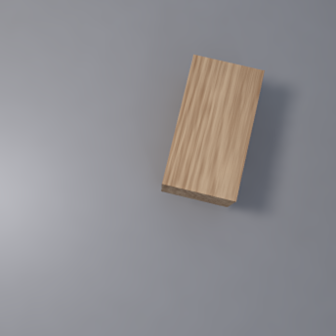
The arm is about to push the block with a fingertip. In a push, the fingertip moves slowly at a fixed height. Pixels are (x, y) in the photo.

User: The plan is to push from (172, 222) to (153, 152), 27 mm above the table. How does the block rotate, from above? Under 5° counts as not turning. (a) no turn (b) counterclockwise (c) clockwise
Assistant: c
